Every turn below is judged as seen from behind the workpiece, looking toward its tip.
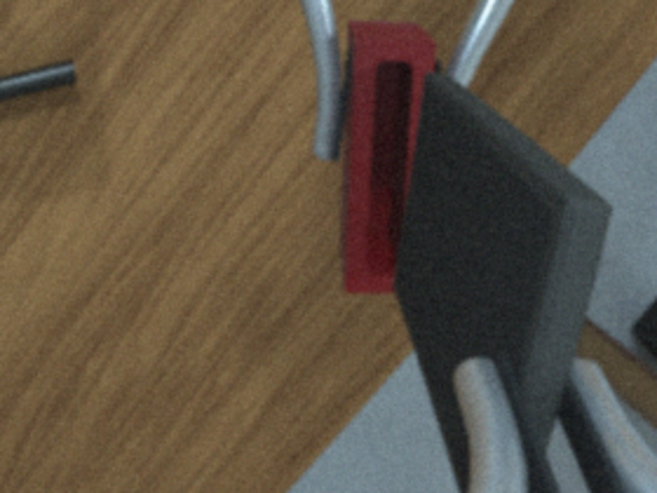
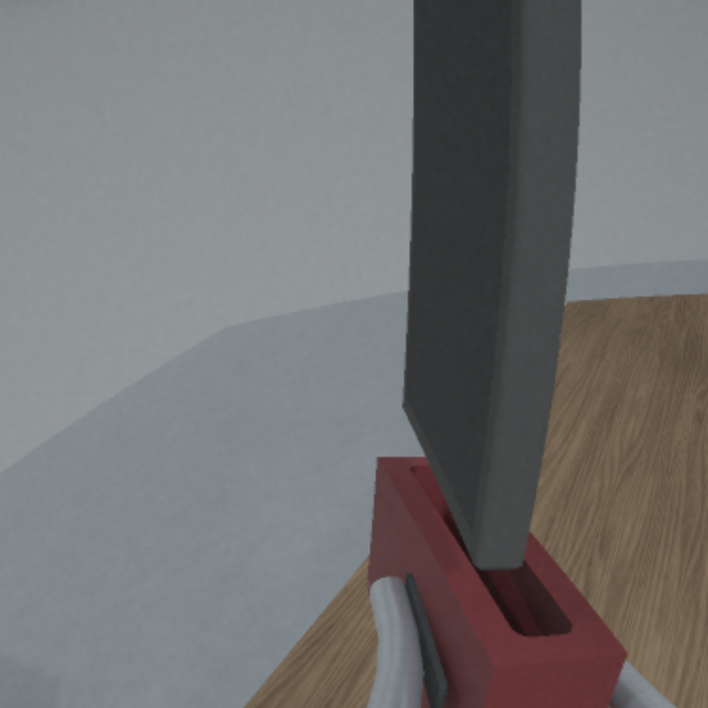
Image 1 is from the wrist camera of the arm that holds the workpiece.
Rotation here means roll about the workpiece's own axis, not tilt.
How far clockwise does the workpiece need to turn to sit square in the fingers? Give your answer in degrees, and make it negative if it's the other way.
-5
